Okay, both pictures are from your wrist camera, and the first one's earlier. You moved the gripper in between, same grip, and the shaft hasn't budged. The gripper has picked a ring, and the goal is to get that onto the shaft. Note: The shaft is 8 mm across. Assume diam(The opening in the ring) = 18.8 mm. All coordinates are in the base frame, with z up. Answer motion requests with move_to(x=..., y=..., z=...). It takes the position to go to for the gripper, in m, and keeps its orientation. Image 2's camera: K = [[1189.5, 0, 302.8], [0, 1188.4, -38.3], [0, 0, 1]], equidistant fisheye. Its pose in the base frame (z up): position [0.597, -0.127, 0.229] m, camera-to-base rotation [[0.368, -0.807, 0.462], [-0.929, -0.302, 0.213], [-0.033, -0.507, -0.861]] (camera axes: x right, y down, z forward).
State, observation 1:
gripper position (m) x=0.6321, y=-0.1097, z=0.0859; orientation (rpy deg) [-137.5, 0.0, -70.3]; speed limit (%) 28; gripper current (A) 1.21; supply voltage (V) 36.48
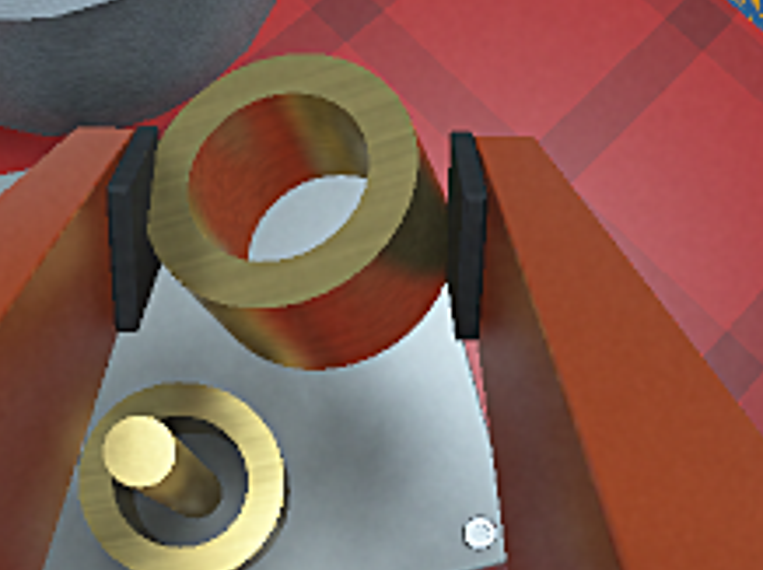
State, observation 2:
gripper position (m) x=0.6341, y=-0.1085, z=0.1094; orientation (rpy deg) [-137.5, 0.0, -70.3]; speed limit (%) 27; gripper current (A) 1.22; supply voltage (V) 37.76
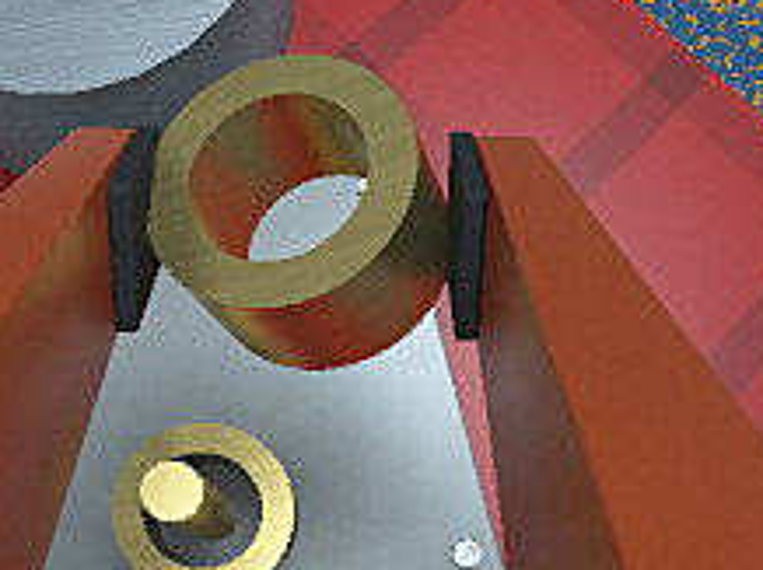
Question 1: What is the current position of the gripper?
x=0.6341, y=-0.1085, z=0.1094

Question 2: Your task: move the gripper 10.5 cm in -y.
move_to(x=0.6341, y=-0.2135, z=0.1094)

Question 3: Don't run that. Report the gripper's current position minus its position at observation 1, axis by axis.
x=0.0020, y=0.0012, z=0.0235
